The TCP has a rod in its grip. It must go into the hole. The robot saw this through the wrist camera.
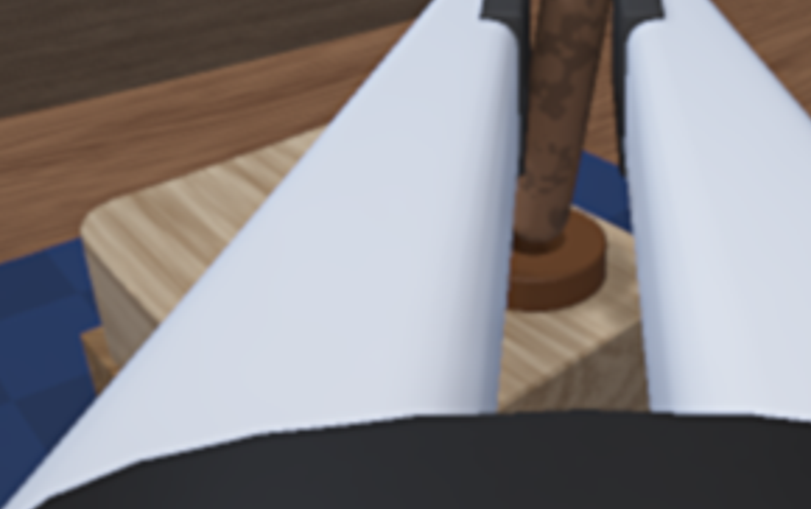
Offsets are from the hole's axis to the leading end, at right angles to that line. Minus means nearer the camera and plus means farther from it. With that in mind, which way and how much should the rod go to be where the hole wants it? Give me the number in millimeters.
+11 mm
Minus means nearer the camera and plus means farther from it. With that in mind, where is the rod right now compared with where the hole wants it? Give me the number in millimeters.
-11 mm
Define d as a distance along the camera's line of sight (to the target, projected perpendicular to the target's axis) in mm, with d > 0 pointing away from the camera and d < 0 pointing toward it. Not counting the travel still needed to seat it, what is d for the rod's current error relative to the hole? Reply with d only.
-11
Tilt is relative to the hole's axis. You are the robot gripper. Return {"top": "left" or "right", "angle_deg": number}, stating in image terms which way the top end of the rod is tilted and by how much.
{"top": "right", "angle_deg": 9}
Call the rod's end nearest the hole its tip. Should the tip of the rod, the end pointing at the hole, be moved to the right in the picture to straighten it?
Yes
